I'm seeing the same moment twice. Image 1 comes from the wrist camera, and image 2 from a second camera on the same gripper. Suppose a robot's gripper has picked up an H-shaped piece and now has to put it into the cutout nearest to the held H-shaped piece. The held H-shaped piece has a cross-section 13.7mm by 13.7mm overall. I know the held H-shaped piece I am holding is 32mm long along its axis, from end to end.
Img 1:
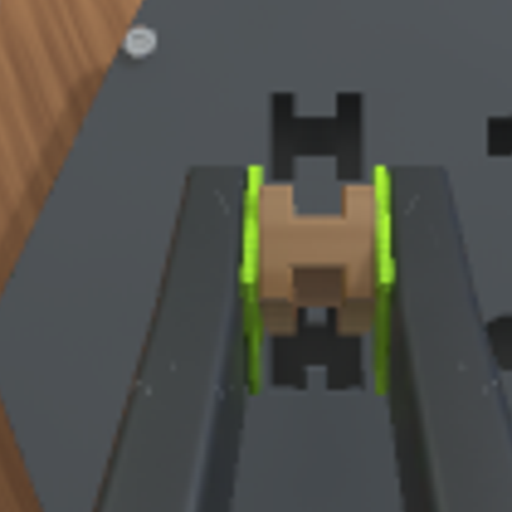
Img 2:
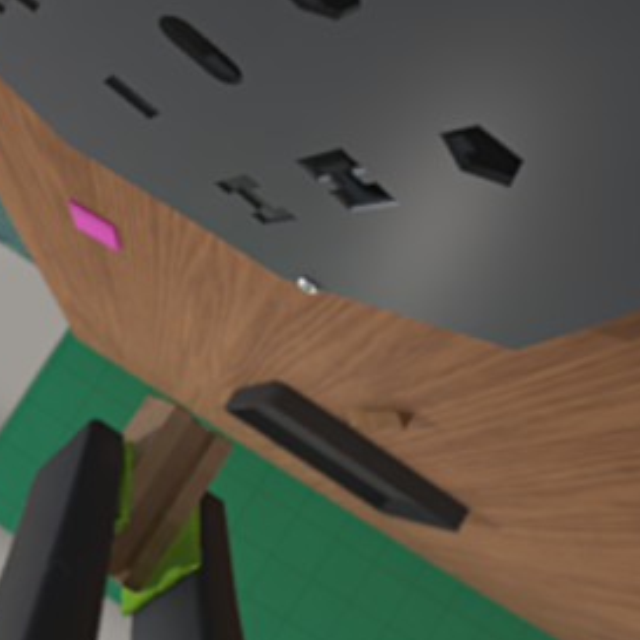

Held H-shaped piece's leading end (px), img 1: x=317, y=286
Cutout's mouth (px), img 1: x=315, y=344
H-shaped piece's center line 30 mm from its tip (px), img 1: x=317, y=245
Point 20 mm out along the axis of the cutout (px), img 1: x=315, y=330
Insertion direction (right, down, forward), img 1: [0.00, 0.38, 0.93]
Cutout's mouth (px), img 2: x=346, y=181
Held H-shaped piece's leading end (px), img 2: x=191, y=417
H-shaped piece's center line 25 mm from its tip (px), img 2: x=116, y=533
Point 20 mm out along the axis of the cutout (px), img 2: x=296, y=262
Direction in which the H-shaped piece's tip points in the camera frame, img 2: [0.54, -0.83, 0.15]
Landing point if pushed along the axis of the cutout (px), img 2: x=340, y=181
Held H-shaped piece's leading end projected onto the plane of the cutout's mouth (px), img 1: x=318, y=335

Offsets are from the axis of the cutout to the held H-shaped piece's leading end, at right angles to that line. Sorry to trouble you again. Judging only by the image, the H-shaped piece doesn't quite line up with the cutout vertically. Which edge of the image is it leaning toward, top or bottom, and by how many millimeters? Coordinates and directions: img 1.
Top, 1.6 mm

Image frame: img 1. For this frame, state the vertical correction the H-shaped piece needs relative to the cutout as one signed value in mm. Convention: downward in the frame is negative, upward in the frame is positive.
-1.6 mm
